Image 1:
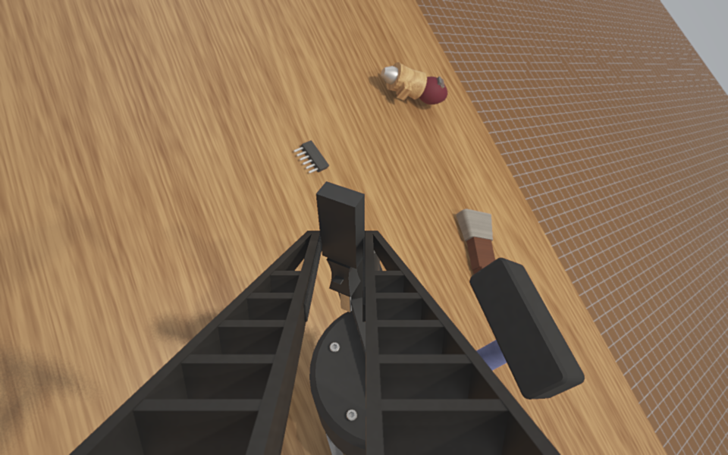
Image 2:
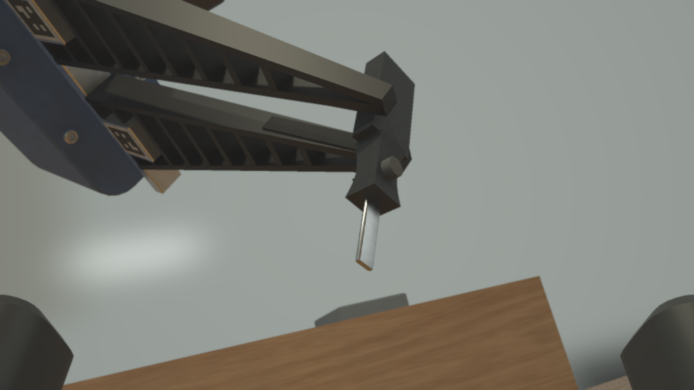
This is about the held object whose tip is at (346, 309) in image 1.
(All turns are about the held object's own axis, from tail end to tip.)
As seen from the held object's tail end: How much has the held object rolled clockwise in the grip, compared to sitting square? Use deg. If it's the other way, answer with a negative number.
26
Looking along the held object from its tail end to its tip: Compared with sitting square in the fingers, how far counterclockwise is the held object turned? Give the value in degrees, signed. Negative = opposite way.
-26
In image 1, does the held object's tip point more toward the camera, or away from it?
Away
